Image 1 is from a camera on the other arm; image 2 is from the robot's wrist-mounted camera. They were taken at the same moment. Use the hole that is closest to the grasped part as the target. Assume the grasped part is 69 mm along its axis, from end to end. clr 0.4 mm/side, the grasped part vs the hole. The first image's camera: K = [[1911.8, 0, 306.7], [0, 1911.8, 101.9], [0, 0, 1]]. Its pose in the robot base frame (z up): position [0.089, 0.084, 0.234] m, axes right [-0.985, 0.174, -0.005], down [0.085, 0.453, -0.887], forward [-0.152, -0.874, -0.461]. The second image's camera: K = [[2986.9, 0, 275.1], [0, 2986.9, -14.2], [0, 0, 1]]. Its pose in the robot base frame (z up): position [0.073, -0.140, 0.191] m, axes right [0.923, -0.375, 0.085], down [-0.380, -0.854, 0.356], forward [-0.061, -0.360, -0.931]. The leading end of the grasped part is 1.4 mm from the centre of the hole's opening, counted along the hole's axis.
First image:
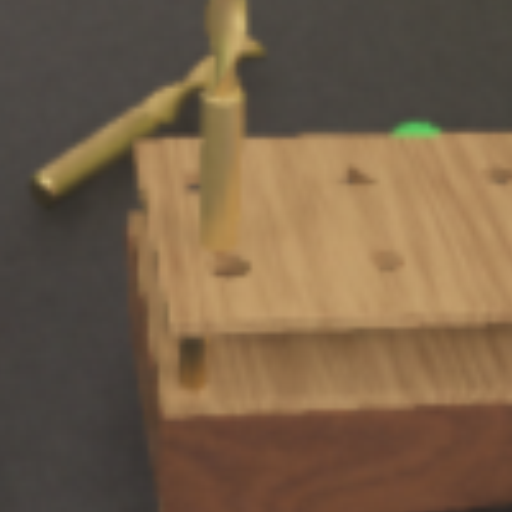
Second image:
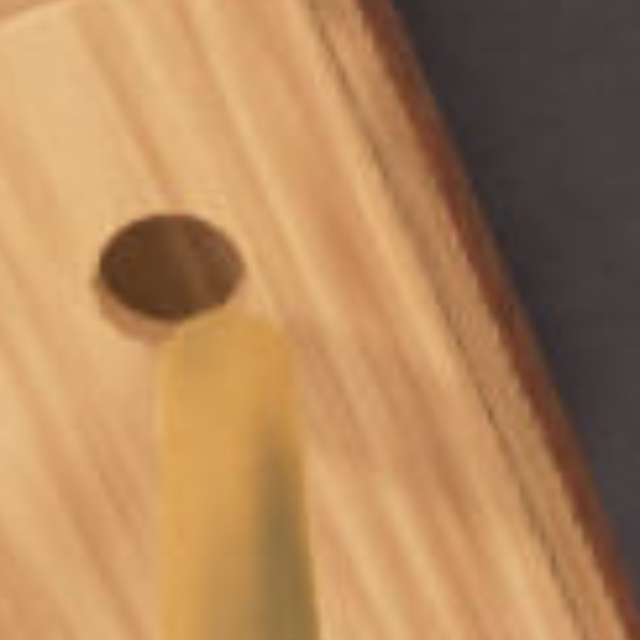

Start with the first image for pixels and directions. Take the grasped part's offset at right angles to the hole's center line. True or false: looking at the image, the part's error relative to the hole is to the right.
False
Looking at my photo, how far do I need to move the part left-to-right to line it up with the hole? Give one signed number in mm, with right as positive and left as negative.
+2.0 mm
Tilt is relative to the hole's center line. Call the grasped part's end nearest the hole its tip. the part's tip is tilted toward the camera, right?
yes
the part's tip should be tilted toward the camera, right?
no
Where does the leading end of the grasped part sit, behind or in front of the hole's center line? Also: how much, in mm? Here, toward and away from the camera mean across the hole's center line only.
Behind, 4.5 mm
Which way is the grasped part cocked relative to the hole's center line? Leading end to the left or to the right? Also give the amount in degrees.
Right, 1 degree
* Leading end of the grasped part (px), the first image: (218,245)
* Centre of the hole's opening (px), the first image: (228,265)
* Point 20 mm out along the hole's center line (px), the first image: (234,168)
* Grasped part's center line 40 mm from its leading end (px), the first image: (224,45)
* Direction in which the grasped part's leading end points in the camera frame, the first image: [-0.05, 0.90, 0.42]
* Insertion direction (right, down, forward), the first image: [-0.07, 0.89, 0.45]
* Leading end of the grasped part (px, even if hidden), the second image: (226,362)
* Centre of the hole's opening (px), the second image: (170,284)
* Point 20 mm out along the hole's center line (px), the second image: (162,485)
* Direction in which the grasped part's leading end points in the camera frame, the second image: [-0.04, -0.40, 0.91]
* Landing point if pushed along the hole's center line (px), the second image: (226,348)
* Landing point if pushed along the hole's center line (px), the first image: (217,251)
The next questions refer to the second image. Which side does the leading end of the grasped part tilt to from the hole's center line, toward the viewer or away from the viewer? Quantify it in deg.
Toward, 1 degree
